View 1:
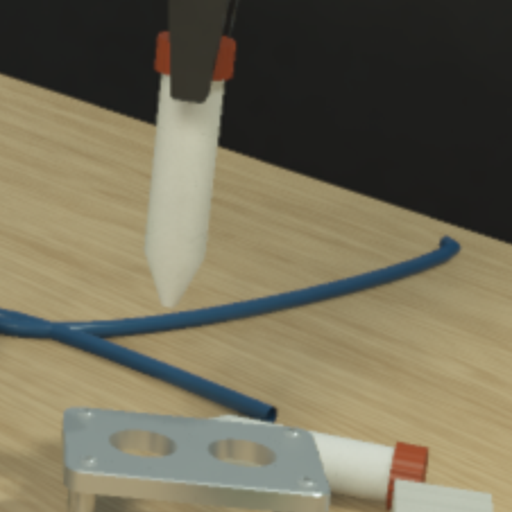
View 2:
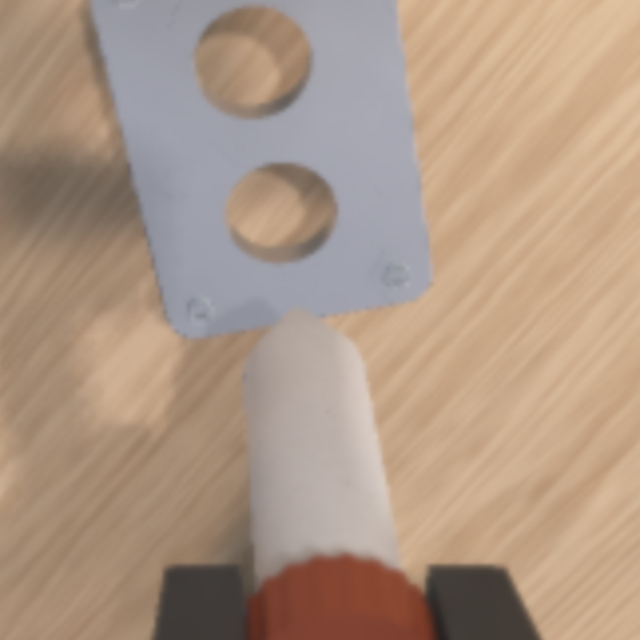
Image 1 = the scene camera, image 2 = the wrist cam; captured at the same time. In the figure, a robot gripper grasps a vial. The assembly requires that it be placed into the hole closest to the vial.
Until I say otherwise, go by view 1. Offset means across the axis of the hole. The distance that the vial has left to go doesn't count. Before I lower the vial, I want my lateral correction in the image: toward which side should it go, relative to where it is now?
The left.

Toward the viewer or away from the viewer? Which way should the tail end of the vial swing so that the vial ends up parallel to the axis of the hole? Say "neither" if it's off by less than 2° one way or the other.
neither

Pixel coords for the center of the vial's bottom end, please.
(169, 304)

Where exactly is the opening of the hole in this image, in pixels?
(143, 443)

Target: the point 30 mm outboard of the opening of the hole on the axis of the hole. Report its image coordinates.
(155, 324)

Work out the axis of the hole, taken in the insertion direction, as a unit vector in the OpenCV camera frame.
[-0.08, 0.98, 0.19]

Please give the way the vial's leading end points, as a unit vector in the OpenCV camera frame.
[-0.08, 0.98, 0.19]

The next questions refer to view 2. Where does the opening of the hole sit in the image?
(281, 213)

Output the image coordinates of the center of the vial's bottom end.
(296, 320)

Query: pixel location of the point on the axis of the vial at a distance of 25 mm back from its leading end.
(310, 433)

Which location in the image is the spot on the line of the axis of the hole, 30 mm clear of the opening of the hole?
(293, 316)

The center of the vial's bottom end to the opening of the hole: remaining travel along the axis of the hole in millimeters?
35 mm

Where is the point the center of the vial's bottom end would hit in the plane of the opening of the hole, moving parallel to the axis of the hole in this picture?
(281, 197)

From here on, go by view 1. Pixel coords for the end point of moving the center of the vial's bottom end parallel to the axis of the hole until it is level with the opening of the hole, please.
(154, 445)

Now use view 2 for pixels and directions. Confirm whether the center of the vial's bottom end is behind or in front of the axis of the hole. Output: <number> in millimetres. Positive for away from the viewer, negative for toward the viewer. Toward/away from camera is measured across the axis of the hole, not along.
-3
